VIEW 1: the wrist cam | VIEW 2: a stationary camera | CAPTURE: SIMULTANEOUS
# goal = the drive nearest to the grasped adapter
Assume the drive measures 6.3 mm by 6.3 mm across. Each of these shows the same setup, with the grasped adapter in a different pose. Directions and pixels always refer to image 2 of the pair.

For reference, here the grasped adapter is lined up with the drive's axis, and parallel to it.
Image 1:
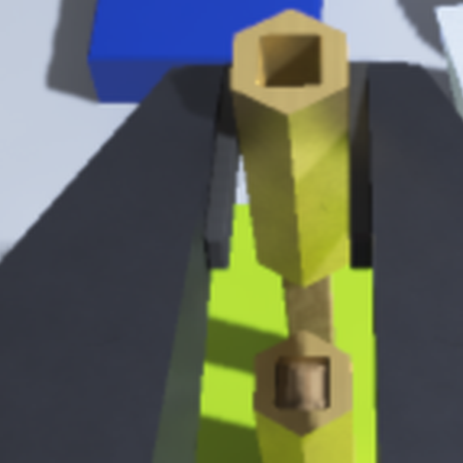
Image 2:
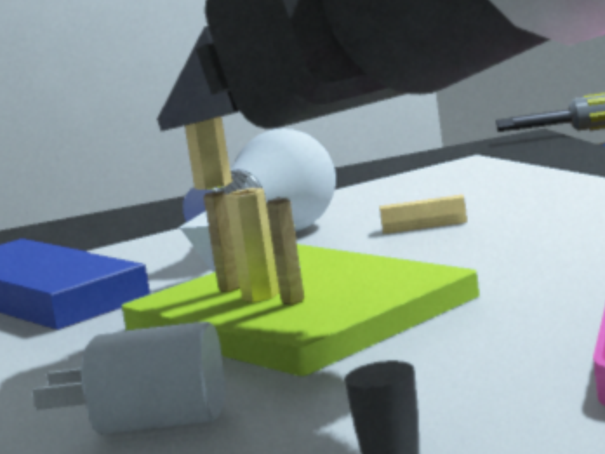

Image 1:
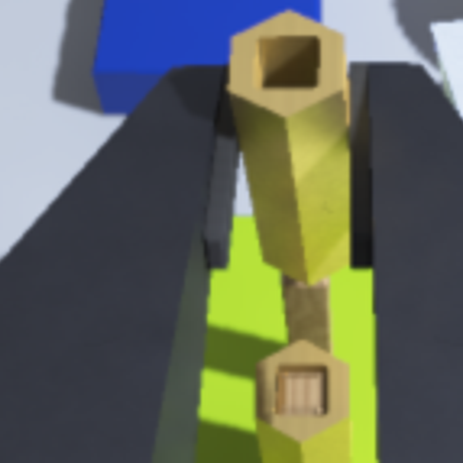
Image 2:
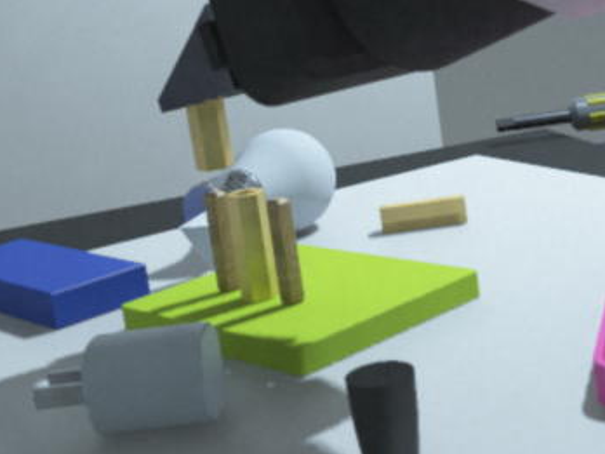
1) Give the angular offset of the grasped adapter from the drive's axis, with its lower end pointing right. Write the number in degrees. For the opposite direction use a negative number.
0.8
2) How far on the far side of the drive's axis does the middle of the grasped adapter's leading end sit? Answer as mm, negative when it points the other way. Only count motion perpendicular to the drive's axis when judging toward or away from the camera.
-0.6
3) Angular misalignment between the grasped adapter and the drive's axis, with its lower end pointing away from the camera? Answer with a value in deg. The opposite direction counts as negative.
1.4
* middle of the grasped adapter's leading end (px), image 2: (215, 167)
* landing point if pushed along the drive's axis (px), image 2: (219, 191)

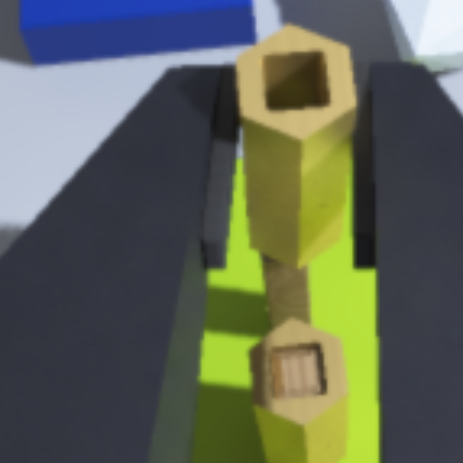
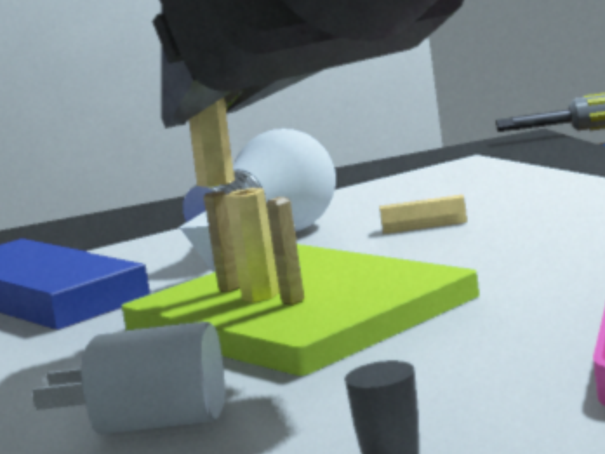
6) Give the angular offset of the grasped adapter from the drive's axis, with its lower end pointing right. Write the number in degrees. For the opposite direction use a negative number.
-1.7
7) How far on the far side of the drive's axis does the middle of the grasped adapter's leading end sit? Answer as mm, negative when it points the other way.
1.5
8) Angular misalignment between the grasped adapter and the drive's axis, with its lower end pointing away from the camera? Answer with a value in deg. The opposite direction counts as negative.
-1.4
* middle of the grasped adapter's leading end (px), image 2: (215, 183)
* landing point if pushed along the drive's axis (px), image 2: (217, 190)
